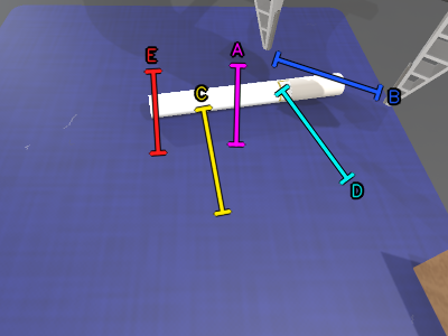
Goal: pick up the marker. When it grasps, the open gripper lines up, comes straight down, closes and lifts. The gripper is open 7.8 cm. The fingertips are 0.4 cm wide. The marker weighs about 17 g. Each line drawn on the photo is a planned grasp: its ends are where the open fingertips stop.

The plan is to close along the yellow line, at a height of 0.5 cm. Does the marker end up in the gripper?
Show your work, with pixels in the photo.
Open fingertips: (203, 108) and (222, 212)
Way in: a finger hits the marker at (200, 94).
Answer: No.
